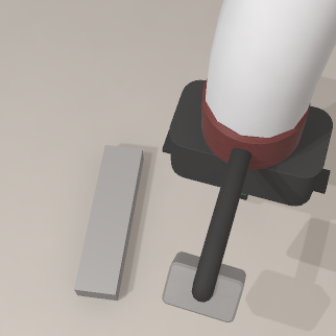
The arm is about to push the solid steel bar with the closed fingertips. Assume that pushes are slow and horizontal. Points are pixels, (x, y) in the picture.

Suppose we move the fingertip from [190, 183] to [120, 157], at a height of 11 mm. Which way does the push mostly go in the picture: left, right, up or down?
left

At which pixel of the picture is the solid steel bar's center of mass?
[111, 219]

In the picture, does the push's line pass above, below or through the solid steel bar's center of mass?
Above it

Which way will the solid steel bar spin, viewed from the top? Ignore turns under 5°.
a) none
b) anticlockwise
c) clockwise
b
